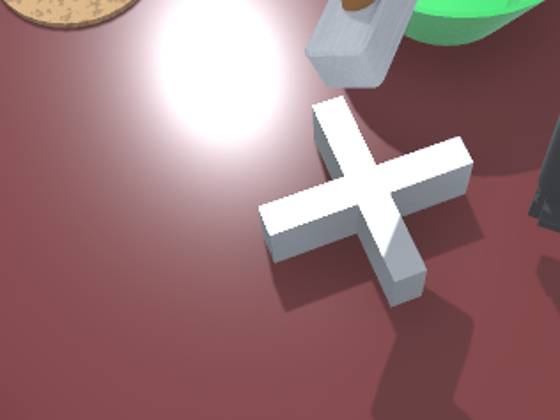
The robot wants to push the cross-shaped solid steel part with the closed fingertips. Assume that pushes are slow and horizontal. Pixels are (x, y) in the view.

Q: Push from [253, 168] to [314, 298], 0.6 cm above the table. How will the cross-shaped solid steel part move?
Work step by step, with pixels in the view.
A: In the view, it goes mostly down.
The center of mass is at [366, 200]. Projected to the push's height, it's at [365, 209].
The push's line passes left of the center of mass.
Pushing down, left of the center of mass, turns it counterclockwise.
Answer: It slides, and turns counterclockwise by about 45° (seen from above).
